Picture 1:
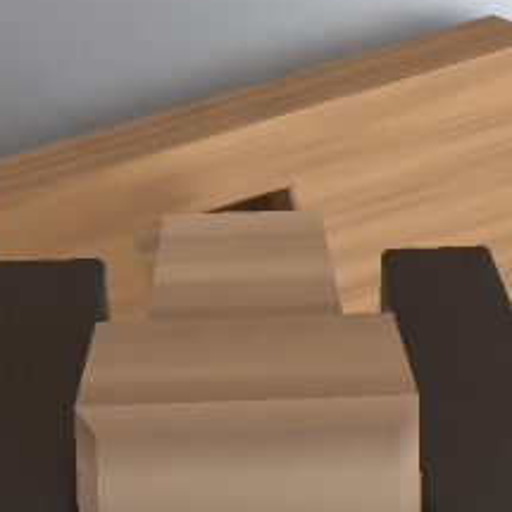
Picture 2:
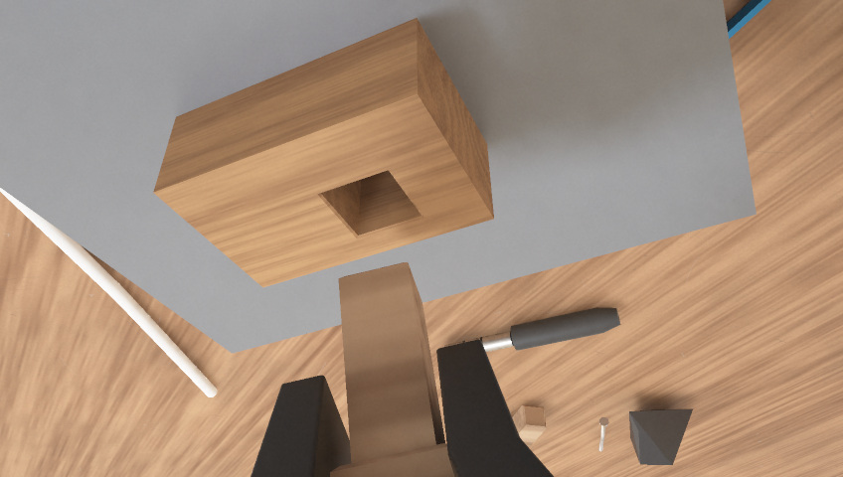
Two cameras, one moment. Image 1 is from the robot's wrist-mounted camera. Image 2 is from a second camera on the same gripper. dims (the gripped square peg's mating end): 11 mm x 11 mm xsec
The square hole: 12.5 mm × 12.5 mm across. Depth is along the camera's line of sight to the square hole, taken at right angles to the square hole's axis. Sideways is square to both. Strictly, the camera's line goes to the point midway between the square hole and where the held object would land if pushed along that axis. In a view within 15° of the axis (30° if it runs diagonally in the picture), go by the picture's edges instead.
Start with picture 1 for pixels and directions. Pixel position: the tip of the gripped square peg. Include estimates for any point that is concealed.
(244, 284)

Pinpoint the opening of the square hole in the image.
(234, 284)

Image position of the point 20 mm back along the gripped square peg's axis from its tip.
(246, 380)

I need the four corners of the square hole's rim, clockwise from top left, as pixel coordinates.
(136, 233), (288, 187), (329, 334), (179, 382)

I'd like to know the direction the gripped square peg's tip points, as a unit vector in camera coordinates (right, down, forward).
[-0.04, -0.10, 0.99]

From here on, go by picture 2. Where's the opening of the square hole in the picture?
(372, 206)

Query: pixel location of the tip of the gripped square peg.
(381, 287)

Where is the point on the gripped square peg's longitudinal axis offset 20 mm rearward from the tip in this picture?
(394, 398)

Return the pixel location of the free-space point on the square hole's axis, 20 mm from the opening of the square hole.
(367, 307)

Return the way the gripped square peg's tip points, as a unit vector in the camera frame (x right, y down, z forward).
[-0.13, -0.74, 0.66]

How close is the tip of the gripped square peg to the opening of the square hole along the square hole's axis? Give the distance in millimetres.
14.1 mm

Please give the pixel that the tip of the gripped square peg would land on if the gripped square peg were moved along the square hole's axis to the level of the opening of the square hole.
(383, 218)

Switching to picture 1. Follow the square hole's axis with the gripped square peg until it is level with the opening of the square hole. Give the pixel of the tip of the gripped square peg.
(219, 241)

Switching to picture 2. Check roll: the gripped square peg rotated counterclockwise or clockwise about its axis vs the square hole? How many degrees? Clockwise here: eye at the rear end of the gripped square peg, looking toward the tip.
14° clockwise

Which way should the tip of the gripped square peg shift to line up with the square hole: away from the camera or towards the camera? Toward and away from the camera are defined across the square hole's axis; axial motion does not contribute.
Towards

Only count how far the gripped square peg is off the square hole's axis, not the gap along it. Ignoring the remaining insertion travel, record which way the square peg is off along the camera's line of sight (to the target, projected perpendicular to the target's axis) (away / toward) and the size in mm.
Away, 3.2 mm

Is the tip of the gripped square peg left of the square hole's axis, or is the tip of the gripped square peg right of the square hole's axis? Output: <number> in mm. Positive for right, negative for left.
2.0

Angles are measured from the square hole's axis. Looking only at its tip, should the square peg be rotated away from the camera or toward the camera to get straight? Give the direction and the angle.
Toward the camera, 4°

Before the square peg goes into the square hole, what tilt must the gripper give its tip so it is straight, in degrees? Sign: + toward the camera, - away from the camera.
+4°
